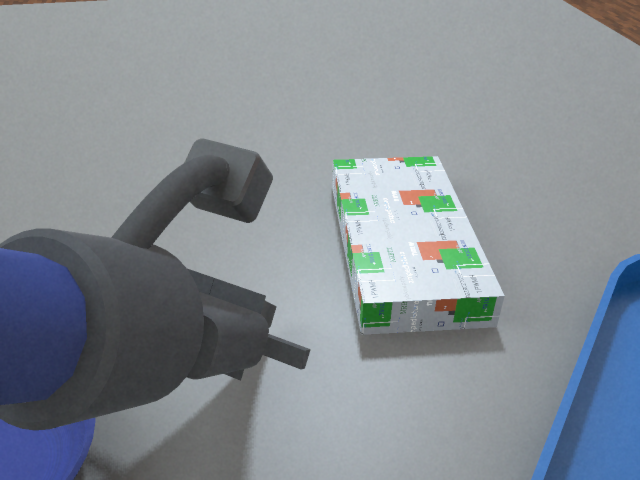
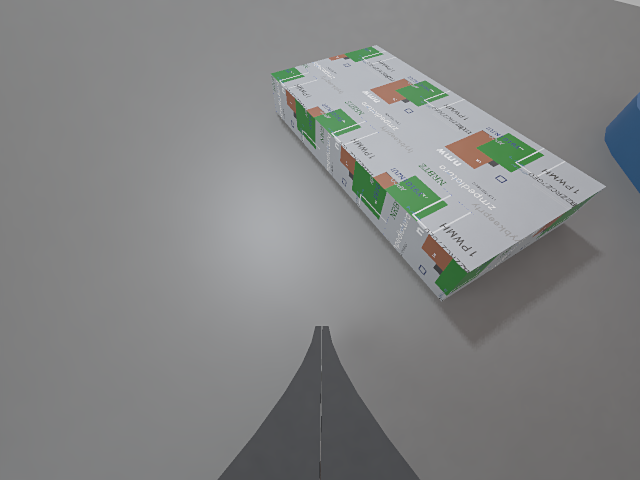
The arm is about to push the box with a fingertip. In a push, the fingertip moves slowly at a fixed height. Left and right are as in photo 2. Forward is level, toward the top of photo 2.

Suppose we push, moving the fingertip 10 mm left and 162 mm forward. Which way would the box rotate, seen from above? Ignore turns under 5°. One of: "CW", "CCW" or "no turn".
CW

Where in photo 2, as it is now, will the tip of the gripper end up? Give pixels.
[307, 100]

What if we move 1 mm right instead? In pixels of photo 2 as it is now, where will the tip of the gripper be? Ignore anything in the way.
[325, 339]

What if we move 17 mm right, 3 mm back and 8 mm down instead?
[365, 353]
